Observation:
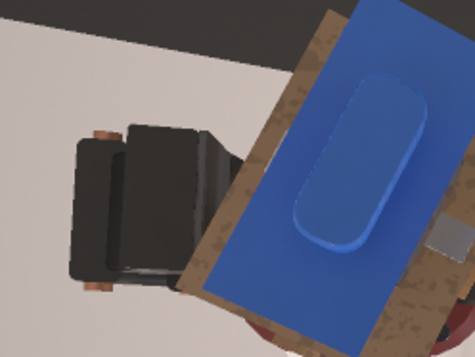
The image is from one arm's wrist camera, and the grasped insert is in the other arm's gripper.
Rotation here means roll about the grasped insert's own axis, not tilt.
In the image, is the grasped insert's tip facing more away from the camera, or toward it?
toward
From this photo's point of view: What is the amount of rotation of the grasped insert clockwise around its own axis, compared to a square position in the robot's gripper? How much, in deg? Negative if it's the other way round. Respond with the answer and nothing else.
24
